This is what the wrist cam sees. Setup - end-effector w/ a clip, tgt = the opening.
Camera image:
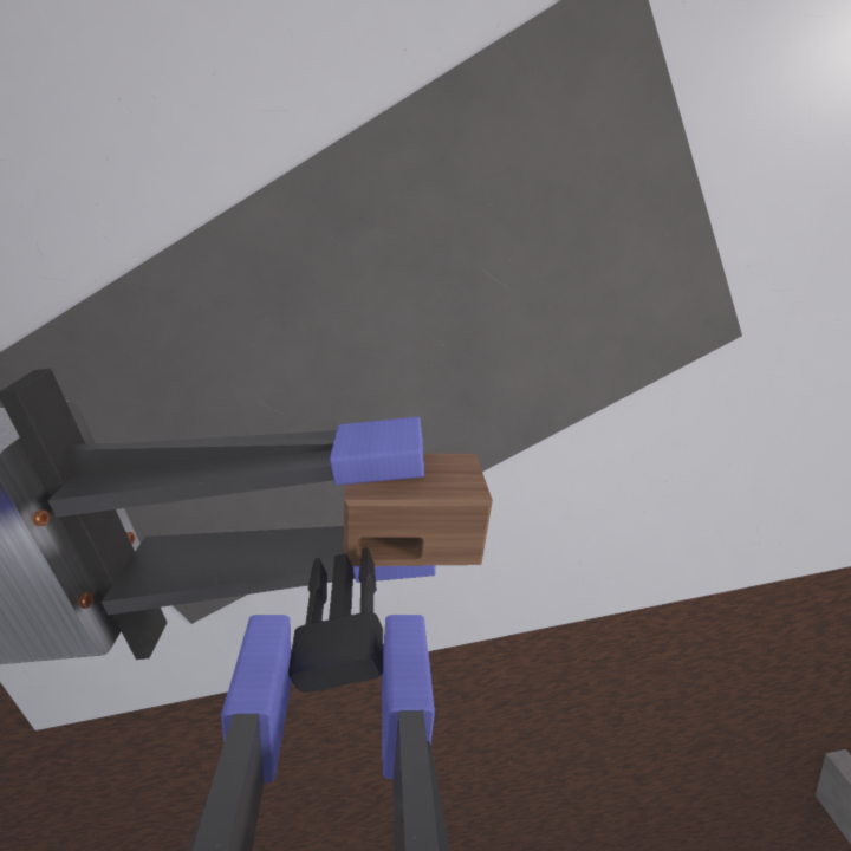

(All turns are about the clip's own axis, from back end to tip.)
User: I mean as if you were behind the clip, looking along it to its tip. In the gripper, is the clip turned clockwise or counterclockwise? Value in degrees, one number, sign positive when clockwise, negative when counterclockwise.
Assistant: -18

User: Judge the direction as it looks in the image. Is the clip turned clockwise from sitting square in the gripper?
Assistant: No
